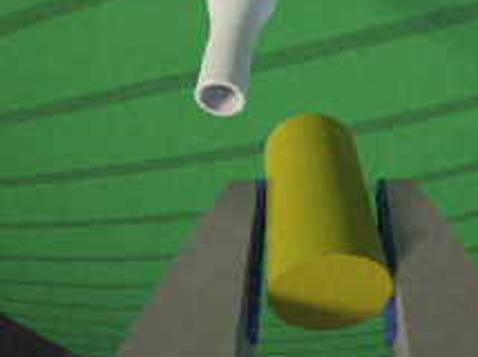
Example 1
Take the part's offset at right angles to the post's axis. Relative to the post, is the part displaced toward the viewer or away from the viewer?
Toward the viewer
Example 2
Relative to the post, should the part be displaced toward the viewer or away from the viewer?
Away from the viewer
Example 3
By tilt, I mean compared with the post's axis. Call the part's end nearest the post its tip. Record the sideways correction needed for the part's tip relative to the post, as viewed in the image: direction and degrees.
Right, 3°
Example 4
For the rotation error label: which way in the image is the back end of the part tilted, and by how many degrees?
Right, 3°
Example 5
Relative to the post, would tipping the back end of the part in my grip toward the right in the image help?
No
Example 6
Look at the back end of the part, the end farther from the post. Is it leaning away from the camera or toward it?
Toward it
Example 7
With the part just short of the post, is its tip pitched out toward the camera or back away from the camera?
Back away from the camera
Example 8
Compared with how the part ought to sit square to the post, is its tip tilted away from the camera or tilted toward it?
Away from the camera
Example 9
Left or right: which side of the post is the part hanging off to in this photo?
right
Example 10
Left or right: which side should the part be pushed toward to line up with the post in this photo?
left
